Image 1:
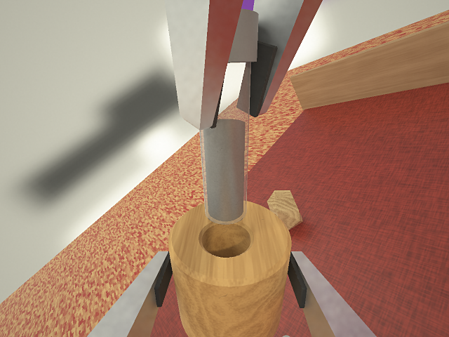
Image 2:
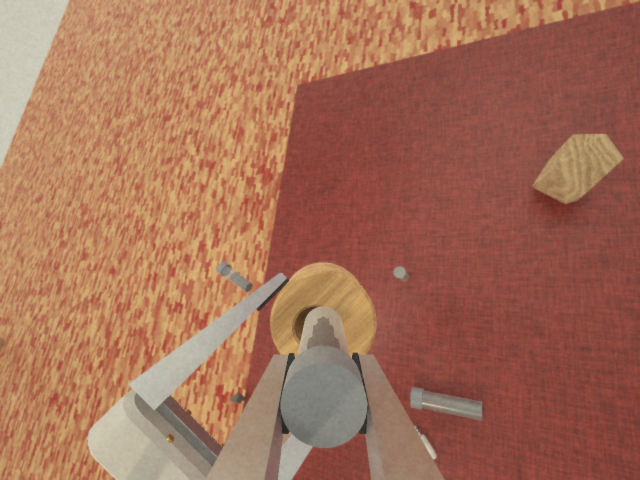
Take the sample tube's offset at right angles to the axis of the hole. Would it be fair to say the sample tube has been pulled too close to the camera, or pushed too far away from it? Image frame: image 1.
pushed
